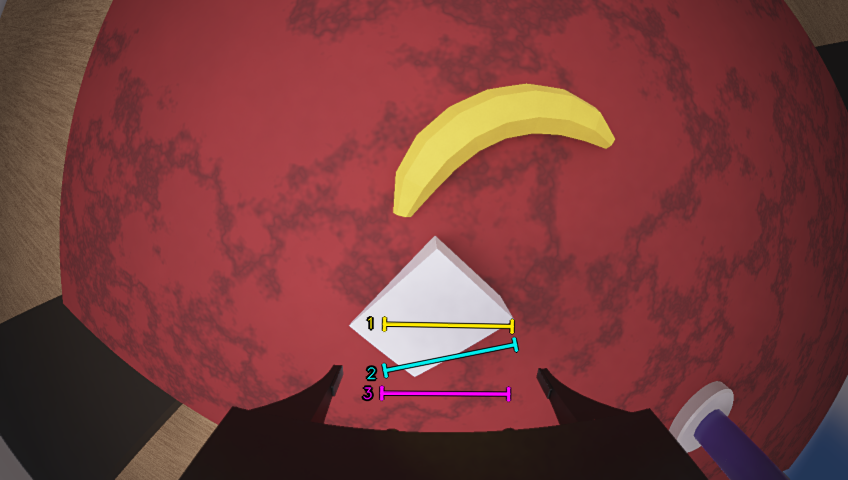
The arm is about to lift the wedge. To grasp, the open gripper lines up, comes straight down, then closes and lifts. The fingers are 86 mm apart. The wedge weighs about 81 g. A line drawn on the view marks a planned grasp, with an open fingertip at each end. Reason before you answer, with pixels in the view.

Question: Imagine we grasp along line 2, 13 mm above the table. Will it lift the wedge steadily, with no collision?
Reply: Open fingertips: (385, 370) and (515, 344)
Way in: clear.
The fingers overlap it by 3 mm from their tips.
They meet a corner or a slope.
That's too steep for friction to hold.
Answer: No
